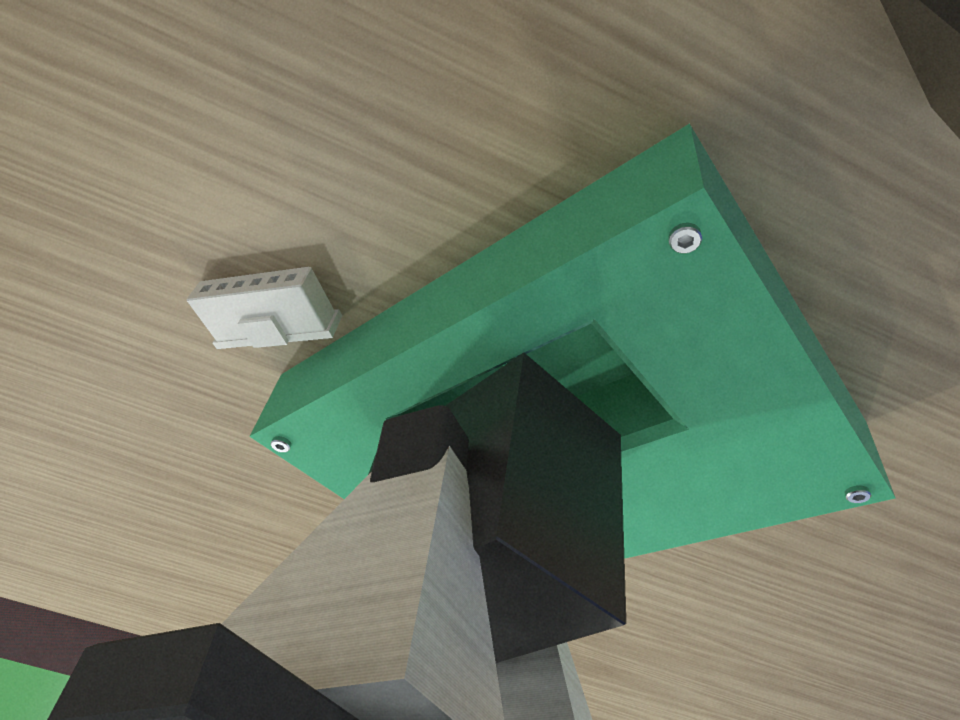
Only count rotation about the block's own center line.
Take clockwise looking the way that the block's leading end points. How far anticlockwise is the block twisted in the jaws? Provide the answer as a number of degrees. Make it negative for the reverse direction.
24
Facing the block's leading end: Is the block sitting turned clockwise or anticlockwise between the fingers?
clockwise
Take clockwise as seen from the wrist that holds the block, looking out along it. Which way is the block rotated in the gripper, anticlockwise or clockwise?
anticlockwise
